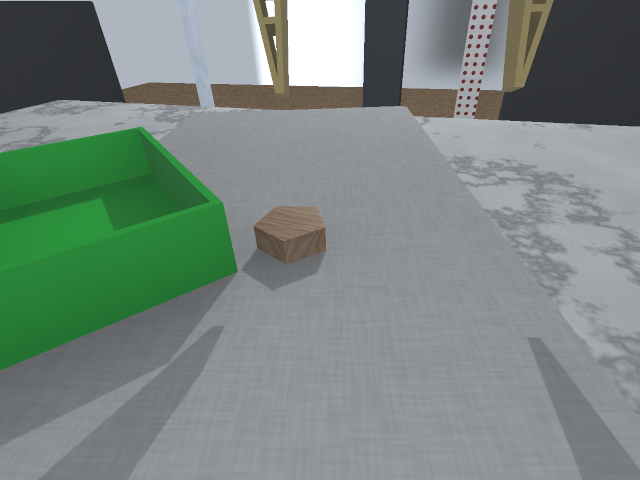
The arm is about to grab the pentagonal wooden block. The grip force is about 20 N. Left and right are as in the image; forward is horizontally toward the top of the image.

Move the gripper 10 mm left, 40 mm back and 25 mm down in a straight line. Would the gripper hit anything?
No
